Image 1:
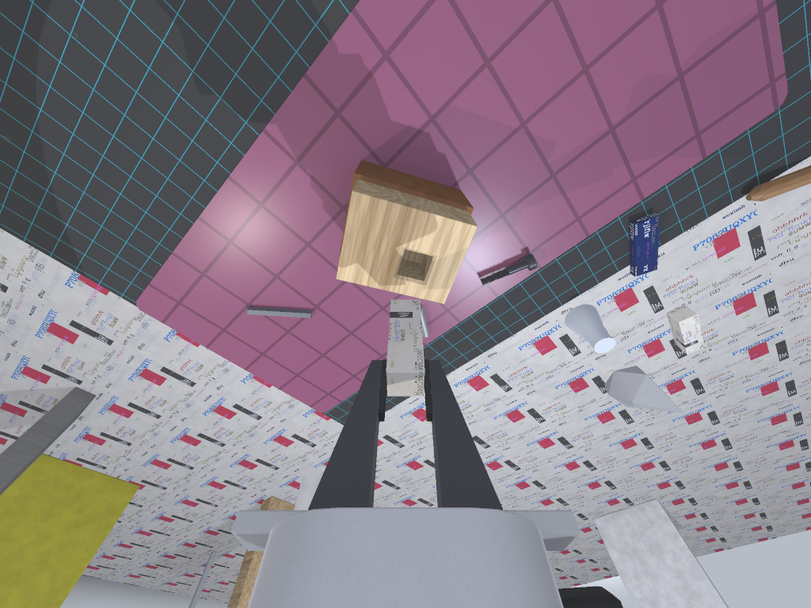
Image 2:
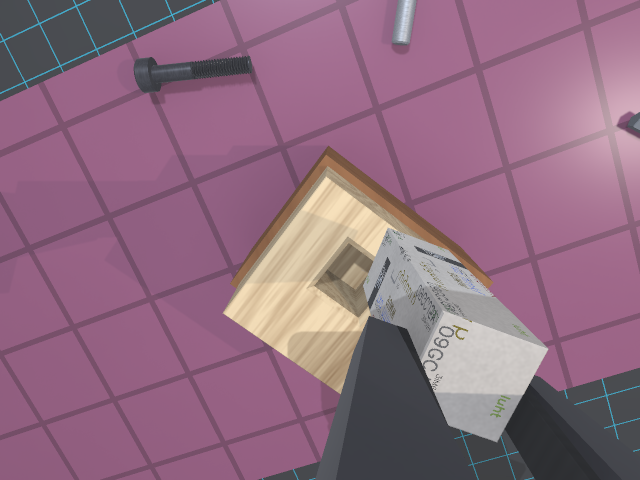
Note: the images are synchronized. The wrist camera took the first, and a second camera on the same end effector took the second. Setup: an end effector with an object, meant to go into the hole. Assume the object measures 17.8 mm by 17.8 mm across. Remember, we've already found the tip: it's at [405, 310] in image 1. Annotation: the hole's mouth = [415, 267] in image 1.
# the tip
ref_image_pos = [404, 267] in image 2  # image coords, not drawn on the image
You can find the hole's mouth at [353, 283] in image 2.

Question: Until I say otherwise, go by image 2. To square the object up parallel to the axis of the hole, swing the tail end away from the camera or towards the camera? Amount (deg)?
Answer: Away, 1 degree
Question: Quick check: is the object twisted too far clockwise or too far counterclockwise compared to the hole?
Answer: counterclockwise
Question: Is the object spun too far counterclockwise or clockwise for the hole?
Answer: Counterclockwise
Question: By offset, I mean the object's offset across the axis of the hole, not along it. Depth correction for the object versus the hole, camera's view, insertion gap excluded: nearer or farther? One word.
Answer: farther
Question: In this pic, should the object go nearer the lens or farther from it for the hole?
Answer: Farther
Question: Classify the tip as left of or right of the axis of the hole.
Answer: Right
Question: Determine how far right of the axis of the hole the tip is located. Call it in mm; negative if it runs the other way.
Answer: 16.1
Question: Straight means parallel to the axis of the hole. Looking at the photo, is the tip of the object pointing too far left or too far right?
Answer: It's pointing too far left.
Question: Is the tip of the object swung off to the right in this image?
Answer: No.
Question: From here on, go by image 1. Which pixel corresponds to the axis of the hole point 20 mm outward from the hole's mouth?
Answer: [416, 282]
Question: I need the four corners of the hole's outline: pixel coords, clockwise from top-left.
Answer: [405, 250], [433, 257], [424, 282], [397, 276]
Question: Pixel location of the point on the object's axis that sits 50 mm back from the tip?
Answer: [405, 371]
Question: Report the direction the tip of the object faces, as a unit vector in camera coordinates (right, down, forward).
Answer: [0.00, -0.59, 0.81]
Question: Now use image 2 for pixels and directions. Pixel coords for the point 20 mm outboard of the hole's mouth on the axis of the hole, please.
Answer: [356, 307]
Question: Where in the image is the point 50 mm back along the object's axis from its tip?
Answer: [456, 355]
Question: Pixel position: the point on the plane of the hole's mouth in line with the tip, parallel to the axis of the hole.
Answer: [394, 243]
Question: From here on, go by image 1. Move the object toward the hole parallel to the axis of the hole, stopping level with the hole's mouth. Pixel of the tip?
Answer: [404, 290]
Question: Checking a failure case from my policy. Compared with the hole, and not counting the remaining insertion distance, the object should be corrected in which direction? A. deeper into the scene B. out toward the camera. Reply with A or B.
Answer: B
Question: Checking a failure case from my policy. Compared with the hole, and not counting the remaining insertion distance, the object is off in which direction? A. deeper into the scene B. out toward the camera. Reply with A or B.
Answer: A
